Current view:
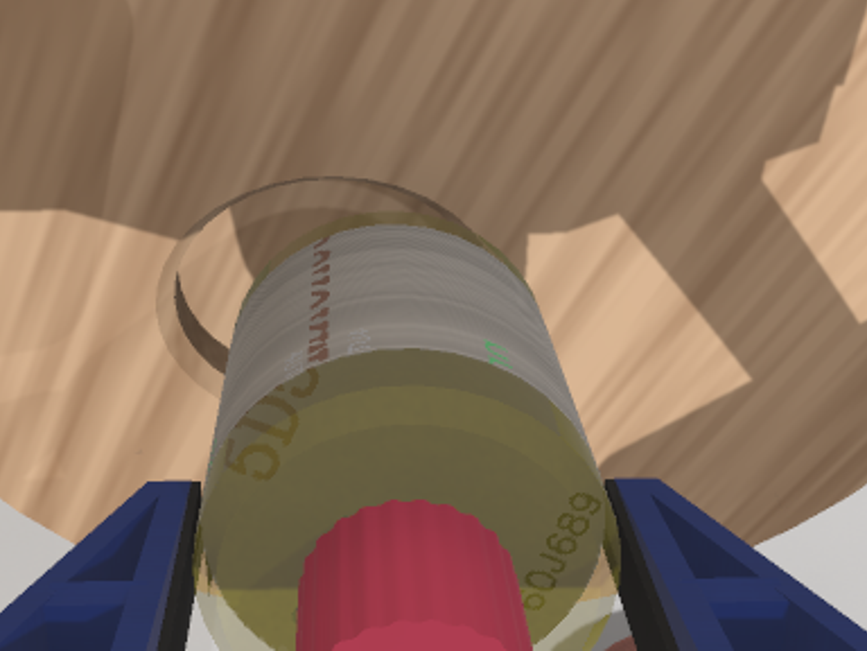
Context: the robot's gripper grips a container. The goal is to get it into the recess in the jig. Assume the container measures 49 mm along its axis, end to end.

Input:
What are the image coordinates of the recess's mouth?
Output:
(328, 312)

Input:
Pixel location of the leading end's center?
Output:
(388, 346)

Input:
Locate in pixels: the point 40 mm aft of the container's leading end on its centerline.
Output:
(410, 622)

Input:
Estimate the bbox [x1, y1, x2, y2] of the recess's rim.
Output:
[173, 191, 482, 415]

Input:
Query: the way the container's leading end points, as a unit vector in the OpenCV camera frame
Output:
[0.01, -0.30, 0.95]

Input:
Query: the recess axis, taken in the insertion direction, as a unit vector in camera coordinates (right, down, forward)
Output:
[-0.02, -0.57, 0.82]

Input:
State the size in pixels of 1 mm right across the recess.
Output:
8.4

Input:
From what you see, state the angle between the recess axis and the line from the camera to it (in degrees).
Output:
45 degrees

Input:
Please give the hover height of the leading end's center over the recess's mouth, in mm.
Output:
10 mm

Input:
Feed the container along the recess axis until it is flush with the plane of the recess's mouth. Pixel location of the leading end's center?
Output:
(382, 280)

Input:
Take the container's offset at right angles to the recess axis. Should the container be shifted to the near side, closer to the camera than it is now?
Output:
No

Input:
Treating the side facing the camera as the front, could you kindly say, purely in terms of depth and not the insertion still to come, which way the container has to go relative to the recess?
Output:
Toward the back

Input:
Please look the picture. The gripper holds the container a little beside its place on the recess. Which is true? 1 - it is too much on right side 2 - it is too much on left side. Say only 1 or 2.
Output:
1

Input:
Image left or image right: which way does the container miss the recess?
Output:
Image right

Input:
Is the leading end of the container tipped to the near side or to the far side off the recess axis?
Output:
far side

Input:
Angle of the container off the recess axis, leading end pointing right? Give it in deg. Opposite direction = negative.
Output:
1

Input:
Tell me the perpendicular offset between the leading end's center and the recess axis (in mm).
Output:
8 mm
